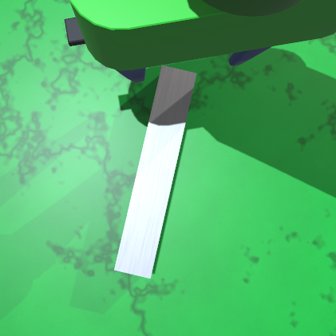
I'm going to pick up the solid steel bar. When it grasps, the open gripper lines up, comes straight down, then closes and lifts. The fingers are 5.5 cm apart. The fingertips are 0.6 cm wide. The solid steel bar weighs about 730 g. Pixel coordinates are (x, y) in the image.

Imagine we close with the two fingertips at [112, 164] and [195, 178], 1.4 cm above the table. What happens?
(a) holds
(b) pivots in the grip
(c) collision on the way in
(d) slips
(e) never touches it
a
